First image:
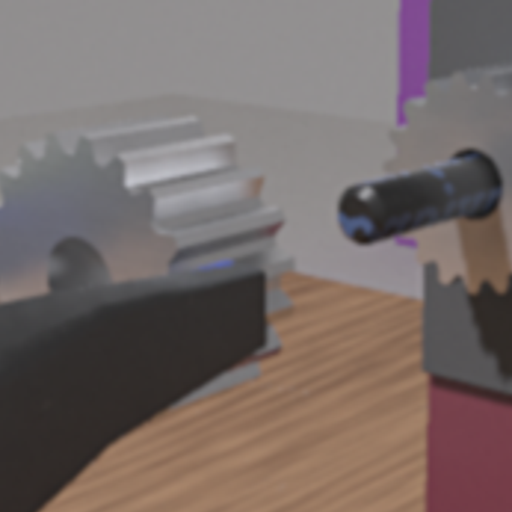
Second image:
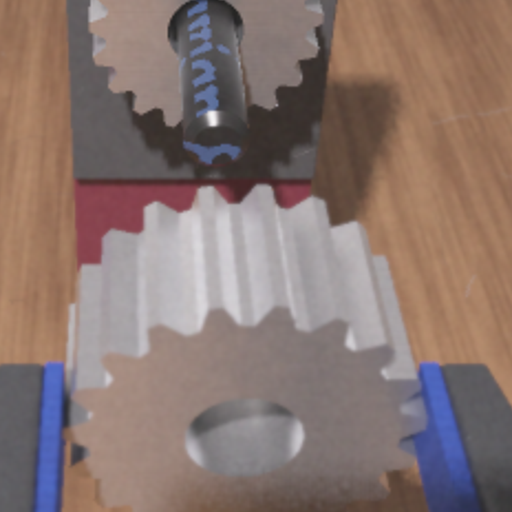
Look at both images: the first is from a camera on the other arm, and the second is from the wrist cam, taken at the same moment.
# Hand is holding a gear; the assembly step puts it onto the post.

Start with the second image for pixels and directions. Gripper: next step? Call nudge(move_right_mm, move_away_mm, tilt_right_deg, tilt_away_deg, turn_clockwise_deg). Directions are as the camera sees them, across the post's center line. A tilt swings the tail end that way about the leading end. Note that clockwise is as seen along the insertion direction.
nudge(0.5, 0.8, 0, 0, 0)
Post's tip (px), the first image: (355, 216)
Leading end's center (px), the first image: (188, 256)
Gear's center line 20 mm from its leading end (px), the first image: (90, 283)
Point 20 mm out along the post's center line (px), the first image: (280, 237)
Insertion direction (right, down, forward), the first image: [0.60, -0.24, 0.76]
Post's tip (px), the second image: (217, 145)
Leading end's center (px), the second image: (231, 314)
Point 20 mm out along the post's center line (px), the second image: (225, 221)
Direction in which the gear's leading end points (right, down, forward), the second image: [0.00, -0.65, 0.76]
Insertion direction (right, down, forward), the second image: [0.00, -0.65, 0.76]
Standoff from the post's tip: 41.2 mm
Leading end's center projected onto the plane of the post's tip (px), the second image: (214, 141)
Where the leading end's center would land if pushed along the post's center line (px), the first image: (352, 212)
